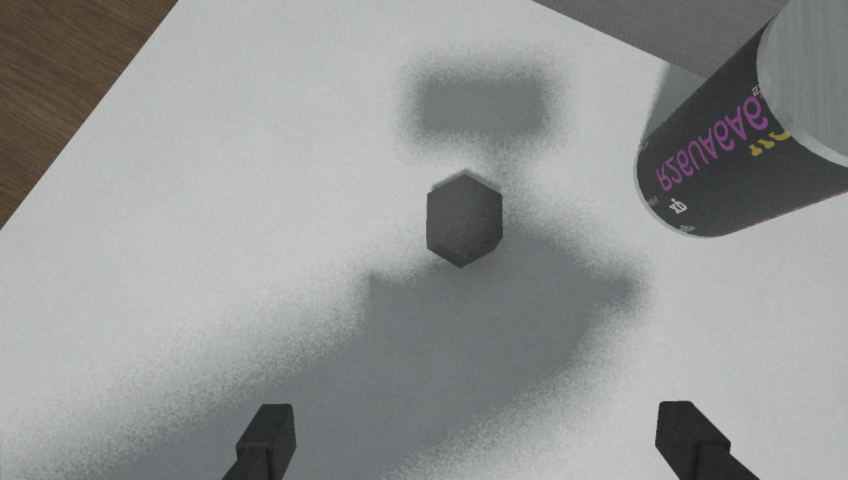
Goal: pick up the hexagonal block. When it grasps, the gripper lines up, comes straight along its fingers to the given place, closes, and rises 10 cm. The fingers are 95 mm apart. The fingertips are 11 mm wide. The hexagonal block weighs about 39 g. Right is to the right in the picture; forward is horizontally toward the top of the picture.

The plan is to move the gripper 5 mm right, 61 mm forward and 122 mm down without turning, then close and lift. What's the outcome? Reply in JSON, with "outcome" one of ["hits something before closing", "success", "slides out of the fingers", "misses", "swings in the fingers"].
{"outcome": "slides out of the fingers"}

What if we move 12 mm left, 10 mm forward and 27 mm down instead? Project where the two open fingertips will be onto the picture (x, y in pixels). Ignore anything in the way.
[286, 379] and [575, 377]

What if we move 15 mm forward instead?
[298, 367] and [649, 363]

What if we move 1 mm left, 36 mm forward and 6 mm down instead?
[305, 294] and [629, 290]

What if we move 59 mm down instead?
[340, 397] and [582, 395]
